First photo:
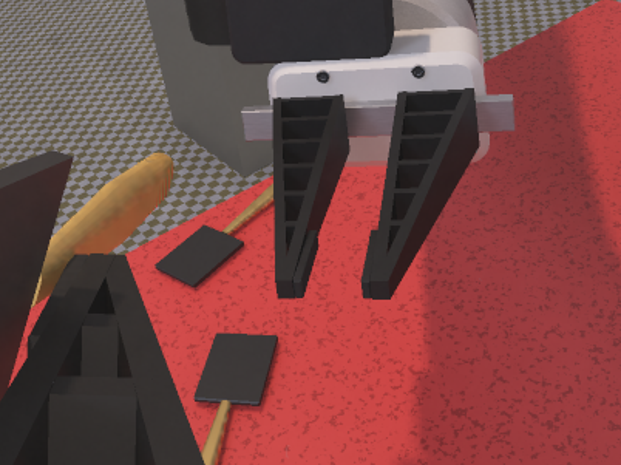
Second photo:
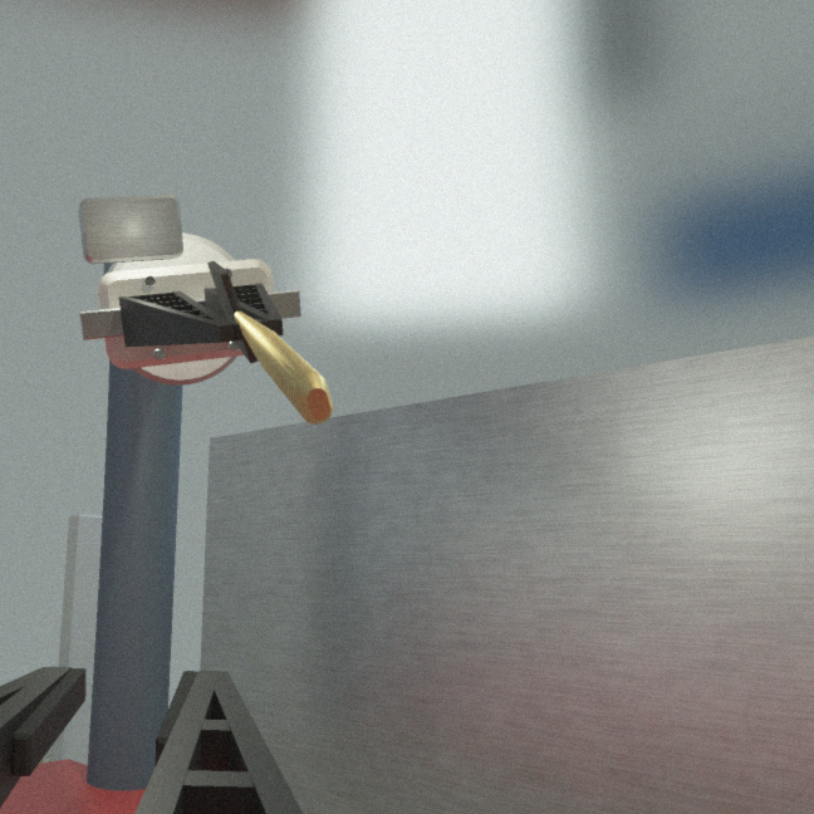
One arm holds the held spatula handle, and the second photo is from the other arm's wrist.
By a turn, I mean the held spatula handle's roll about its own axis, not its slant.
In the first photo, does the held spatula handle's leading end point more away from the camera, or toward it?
Away
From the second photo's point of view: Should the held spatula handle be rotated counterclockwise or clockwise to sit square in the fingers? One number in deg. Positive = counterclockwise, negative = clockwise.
-14
